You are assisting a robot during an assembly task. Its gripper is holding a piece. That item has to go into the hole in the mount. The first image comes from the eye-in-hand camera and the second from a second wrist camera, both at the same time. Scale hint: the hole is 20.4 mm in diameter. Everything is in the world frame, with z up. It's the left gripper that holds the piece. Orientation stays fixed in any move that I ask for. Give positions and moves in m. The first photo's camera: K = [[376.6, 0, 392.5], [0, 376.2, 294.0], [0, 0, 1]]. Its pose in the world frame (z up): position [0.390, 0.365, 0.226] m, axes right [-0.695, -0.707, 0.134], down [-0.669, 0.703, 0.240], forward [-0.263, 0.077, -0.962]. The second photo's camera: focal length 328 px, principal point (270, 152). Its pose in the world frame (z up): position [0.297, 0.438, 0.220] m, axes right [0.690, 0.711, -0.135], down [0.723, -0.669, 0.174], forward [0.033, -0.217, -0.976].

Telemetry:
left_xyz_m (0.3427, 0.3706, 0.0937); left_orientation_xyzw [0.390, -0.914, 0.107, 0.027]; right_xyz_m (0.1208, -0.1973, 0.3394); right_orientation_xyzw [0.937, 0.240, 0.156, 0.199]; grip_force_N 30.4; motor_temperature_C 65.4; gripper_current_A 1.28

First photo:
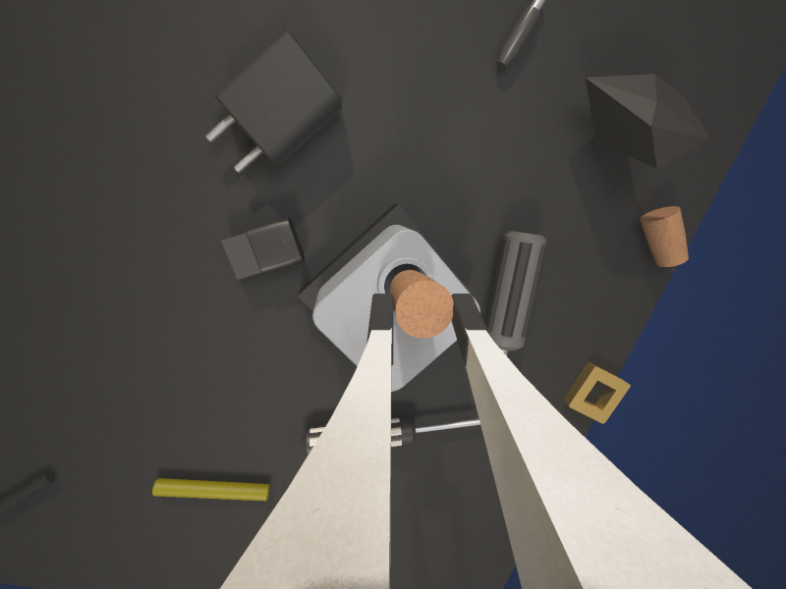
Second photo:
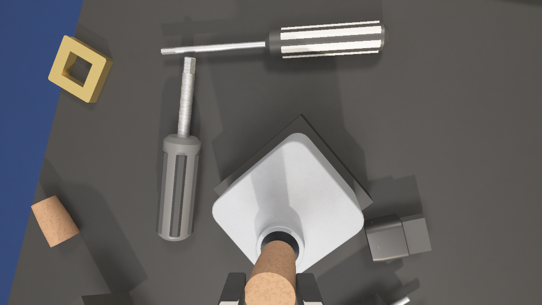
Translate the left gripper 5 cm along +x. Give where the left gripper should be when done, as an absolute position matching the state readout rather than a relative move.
(0.3927, 0.3706, 0.0937)
